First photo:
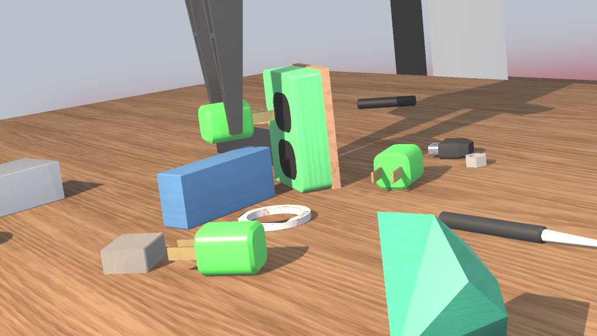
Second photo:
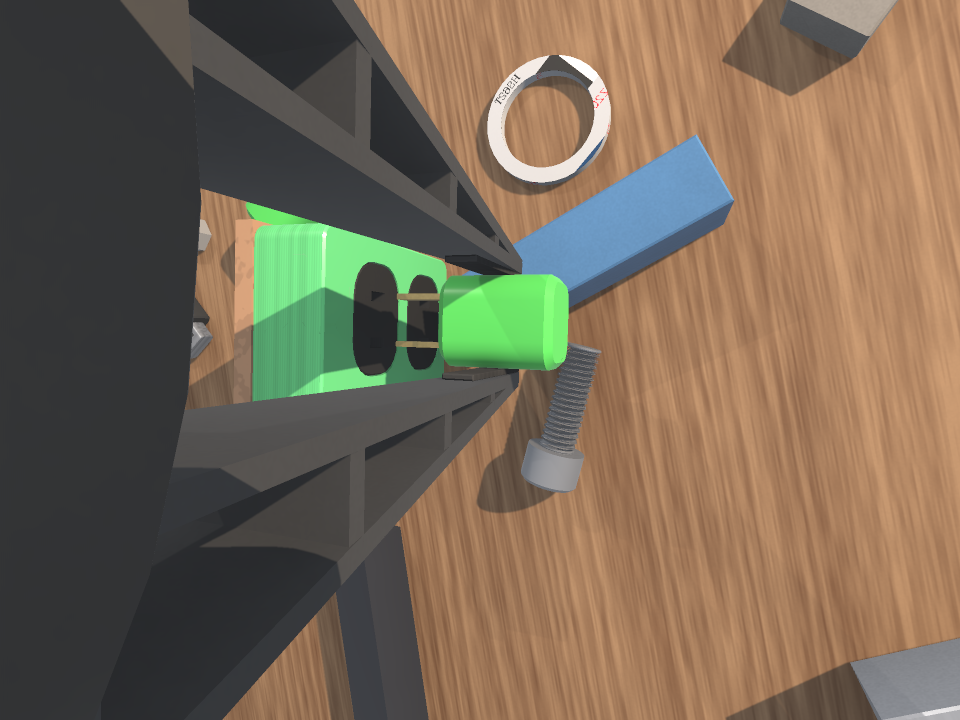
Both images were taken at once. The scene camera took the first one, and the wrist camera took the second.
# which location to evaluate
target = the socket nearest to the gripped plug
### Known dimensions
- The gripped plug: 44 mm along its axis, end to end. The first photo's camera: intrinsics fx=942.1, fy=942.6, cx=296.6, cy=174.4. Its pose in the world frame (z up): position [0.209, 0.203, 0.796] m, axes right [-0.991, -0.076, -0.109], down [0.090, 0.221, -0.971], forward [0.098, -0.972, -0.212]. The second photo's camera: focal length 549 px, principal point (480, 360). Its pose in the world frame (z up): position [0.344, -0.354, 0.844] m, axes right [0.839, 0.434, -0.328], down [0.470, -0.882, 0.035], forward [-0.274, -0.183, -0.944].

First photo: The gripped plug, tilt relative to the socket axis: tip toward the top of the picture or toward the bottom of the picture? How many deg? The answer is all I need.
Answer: 0°

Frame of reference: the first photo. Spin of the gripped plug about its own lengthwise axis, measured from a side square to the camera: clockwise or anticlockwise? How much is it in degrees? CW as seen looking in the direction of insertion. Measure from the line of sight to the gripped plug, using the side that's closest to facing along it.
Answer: 9° clockwise
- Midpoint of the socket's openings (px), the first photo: (281, 112)
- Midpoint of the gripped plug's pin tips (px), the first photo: (271, 113)
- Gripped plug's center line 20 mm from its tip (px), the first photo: (241, 118)
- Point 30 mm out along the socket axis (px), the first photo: (236, 119)
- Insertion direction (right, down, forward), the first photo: [0.93, -0.18, 0.33]
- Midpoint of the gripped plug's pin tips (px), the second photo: (400, 320)
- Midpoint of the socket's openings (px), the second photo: (377, 319)
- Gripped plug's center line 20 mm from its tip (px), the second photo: (468, 321)
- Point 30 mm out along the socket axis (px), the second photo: (479, 322)
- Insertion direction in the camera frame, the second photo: [-0.94, -0.05, 0.33]
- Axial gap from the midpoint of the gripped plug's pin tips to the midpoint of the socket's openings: 7.2 mm
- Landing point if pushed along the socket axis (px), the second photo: (377, 319)
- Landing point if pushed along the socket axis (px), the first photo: (281, 112)

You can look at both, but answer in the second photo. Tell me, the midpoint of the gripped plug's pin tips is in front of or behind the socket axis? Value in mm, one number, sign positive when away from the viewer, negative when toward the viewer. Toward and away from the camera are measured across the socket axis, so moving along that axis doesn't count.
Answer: -0.1
